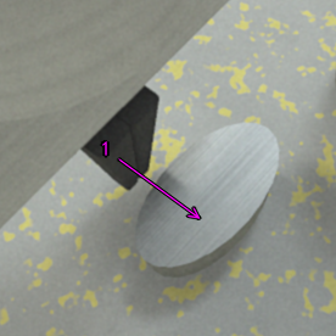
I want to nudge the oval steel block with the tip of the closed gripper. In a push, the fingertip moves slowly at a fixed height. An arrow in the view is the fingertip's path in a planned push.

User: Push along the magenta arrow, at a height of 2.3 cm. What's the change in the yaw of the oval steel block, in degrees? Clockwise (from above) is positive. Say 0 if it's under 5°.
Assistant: -25
